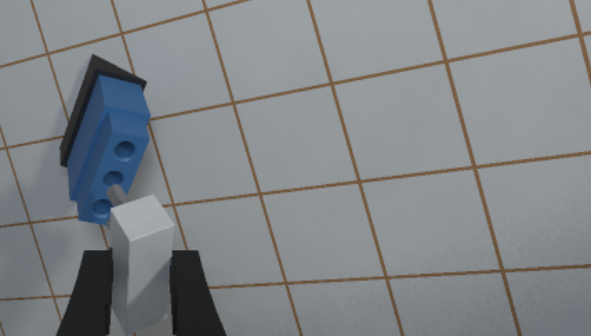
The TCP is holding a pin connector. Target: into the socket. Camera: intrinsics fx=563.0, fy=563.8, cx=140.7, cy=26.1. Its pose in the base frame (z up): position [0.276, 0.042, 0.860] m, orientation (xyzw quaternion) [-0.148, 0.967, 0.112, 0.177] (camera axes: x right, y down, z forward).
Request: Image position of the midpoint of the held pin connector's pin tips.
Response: (113, 221)

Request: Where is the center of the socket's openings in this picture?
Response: (113, 180)

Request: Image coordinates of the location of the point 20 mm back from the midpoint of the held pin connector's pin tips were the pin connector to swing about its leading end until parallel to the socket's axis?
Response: (121, 271)

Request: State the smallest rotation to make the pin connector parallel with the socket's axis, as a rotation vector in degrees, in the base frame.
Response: [1, 18, 0]

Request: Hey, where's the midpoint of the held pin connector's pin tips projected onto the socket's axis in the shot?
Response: (121, 225)

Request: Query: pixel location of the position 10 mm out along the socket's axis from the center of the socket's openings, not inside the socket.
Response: (117, 199)

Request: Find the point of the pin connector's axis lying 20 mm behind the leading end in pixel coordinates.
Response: (142, 271)

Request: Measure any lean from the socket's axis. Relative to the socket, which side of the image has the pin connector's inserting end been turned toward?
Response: Left

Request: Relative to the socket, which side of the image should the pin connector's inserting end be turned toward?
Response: Right

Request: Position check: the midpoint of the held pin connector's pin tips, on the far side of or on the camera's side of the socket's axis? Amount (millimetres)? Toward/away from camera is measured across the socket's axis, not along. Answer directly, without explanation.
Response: Camera's side, 2 mm

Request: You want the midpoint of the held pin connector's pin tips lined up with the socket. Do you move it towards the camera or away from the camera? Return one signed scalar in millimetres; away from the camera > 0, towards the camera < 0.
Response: 2

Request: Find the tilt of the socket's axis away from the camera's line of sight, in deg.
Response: 37.3°

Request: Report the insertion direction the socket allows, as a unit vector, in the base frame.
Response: [0.54, -0.05, -0.84]

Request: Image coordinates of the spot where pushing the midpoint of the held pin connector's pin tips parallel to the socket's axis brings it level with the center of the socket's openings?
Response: (105, 175)

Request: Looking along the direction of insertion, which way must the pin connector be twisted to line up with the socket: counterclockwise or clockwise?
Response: clockwise

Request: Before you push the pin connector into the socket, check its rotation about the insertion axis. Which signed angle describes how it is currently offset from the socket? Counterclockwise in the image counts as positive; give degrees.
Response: +19.4°

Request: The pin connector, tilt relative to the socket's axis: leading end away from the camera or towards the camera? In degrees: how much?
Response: Towards, 7.6°

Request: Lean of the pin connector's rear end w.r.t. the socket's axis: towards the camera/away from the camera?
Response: Away
